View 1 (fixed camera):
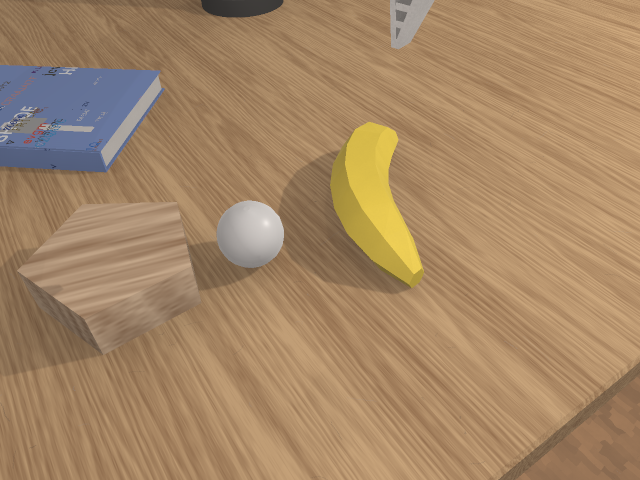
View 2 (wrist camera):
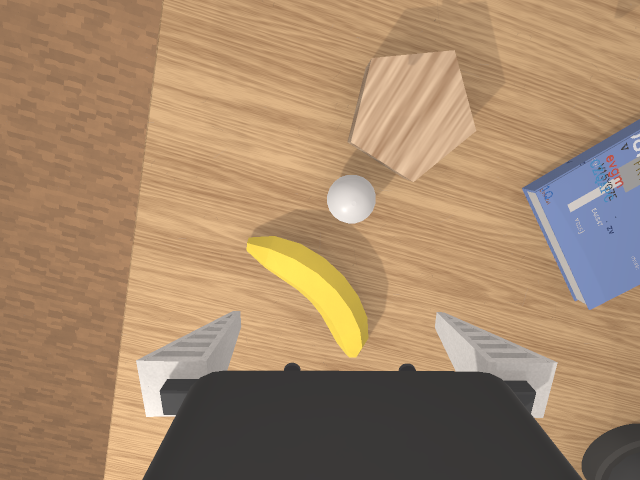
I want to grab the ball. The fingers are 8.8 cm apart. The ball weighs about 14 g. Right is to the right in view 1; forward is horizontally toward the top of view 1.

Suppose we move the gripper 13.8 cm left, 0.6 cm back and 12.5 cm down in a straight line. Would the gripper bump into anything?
Yes.
